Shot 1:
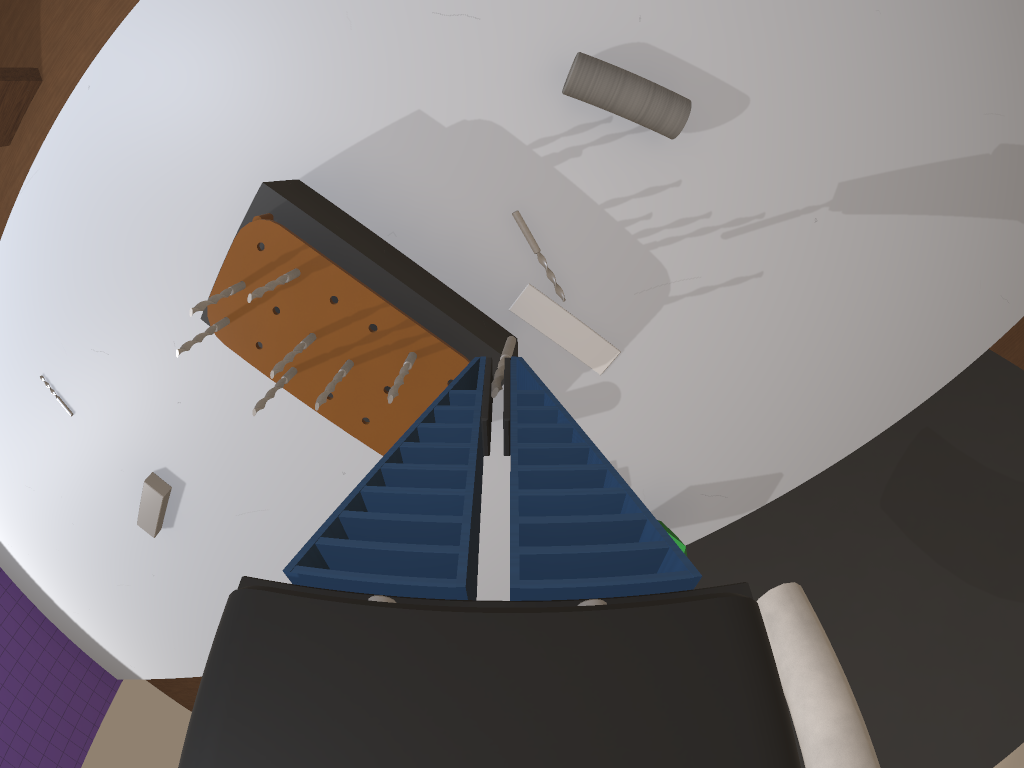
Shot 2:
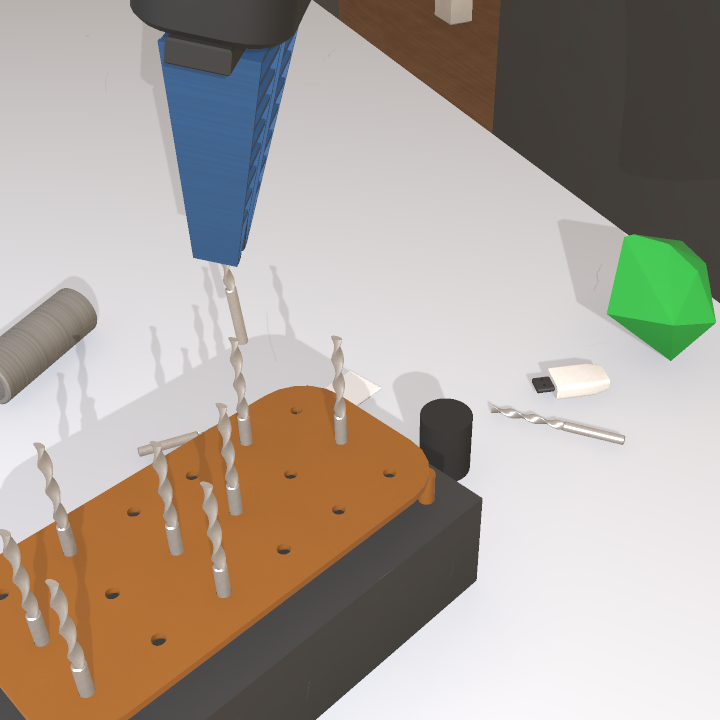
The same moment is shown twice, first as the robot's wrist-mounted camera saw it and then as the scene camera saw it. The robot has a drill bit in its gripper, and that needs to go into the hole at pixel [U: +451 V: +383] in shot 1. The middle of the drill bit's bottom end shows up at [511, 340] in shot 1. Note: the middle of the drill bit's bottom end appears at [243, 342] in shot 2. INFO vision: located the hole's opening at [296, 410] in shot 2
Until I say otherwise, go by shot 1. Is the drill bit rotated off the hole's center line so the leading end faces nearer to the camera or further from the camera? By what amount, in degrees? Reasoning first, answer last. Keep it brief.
If it were straight, the drill bit would be seen about 20° from end-on
It's seen about 18° from end-on
Its rear end leans 20 - 18 = 2° nearer to the camera, so its leading end points further from the camera
Answer: 2° further
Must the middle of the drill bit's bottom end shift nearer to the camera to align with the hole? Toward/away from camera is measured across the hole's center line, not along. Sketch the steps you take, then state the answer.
Shot 1: leading end at [511, 340], hole at [451, 383]
Shot 2: leading end at [243, 342], hole at [296, 410]
Let g be the gap along the axis, d the offset away from shot 1's camera, and s the offset to the right in shot 1
s ≈ 21.3 mm
In shot 1 it looks -22.5 mm out along the axis: 0.45 g + 0.88 d - 0.11 s = -22.5
In shot 2 it looks 24.2 mm out along the axis: 0.77 g - 0.25 d + 0.59 s = 24.2
Solving: g = 6.6 mm, d = -26.3 mm
Answer: no
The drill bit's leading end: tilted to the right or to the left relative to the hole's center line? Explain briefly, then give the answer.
Leading end at [511, 340]
50 mm back along its center line: [495, 390]
If it were straight, that would be at [511, 400]
The difference has a component of 17.4 px to the left
At about 3.46 px/mm, that's 17.4 / 3.46 = 5.0 mm
Its rear end leans asin(5.0 / 50) = 6° that way, so its leading end points to the right
Answer: right
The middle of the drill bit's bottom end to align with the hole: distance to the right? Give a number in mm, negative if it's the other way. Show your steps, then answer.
Leading end at [511, 340], hole at [451, 383]
Gap along the axis ≈ 6.6 mm
Pushed straight in, it lands at [511, 334]
Its miss has a component of 51.3 px to the right
Scale that way ≈ 2.41 px/mm
Offset = 51.3 / 2.41 = 21.3 mm
Answer: -21.3
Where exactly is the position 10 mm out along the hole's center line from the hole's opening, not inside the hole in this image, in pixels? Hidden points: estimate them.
[448, 394]
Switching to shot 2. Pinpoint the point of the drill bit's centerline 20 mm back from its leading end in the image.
[232, 295]
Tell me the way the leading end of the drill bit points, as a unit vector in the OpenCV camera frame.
[0.09, 0.74, 0.67]
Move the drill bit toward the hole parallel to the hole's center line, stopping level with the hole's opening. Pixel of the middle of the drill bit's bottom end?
[244, 357]
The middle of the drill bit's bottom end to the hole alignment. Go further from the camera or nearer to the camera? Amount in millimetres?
30.3 mm nearer
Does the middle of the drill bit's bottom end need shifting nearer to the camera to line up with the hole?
yes
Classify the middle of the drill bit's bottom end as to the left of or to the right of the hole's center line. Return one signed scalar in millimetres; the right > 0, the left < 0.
-15.1
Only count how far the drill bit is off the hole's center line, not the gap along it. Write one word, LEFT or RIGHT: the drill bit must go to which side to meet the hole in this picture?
RIGHT
